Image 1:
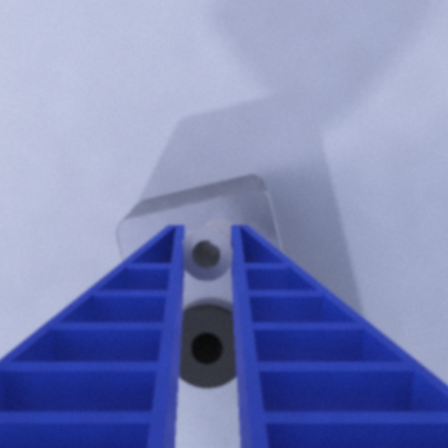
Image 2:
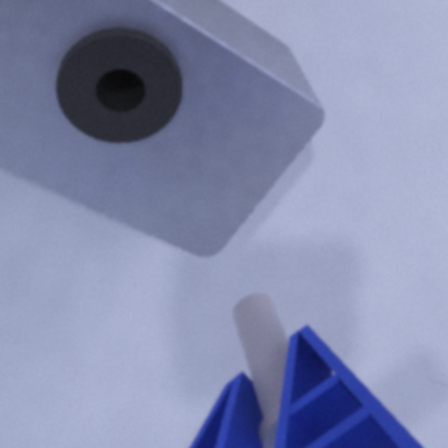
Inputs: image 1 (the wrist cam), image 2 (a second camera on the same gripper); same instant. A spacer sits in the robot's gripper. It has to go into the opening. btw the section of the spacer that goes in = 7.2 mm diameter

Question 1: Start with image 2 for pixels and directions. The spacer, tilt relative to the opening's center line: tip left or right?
left

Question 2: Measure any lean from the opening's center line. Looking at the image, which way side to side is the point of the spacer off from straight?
Left

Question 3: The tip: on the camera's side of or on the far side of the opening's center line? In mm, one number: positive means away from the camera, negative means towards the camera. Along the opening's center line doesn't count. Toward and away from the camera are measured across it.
+31
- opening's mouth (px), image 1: (206, 348)
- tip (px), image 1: (219, 234)
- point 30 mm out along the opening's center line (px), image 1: (201, 400)
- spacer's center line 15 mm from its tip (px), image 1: (212, 245)
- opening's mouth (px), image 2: (120, 90)
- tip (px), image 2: (253, 310)
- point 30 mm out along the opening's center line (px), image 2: (115, 180)
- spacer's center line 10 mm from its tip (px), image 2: (269, 354)
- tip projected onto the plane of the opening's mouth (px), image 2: (233, 217)
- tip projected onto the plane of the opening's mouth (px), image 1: (221, 214)
